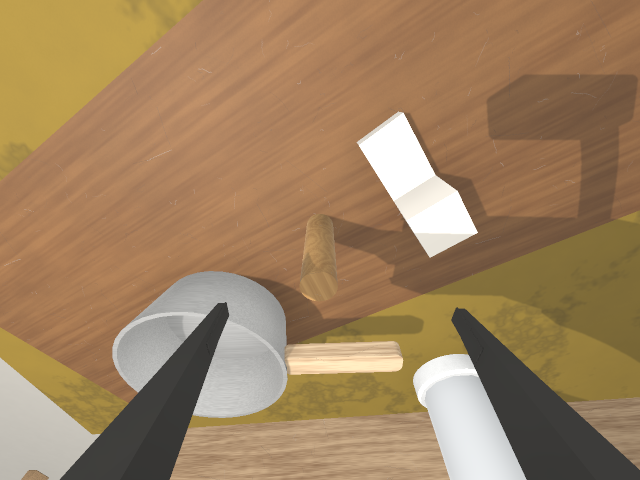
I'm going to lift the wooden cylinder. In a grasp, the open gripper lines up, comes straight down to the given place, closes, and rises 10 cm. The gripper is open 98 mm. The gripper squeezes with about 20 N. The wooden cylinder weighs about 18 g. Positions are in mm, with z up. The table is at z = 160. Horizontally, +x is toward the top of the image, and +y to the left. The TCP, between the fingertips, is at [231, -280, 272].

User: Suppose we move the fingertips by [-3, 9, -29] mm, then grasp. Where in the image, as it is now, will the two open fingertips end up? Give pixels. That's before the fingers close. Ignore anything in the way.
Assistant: [229, 274] and [411, 278]

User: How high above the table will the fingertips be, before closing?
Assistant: 83 mm

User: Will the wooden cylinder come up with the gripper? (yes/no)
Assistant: no

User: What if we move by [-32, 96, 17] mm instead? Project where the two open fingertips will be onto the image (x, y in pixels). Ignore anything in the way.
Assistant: [13, 388] and [234, 393]

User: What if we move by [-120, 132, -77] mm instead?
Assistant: [135, 342] and [241, 344]

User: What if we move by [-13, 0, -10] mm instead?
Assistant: [239, 312] and [437, 317]

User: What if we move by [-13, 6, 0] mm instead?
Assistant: [219, 328] and [433, 333]

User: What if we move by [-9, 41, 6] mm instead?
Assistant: [133, 333] and [359, 338]

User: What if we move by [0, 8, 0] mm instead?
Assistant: [209, 308] and [434, 313]

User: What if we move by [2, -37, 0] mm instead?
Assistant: [312, 305] and [540, 310]
